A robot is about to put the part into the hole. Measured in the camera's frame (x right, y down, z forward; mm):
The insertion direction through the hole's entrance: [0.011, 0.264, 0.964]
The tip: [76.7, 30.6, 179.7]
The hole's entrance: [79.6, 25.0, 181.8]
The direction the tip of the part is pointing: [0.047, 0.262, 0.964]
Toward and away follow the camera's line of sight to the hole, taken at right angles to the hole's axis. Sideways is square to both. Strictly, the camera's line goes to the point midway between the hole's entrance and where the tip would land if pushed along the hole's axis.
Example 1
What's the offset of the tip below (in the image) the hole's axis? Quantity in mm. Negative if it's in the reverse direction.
5
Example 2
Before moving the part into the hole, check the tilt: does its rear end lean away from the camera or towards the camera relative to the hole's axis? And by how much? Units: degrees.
2 deg towards
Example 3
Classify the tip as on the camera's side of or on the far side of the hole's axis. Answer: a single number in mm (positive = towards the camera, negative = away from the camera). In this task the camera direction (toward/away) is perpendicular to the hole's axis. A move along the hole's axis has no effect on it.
4
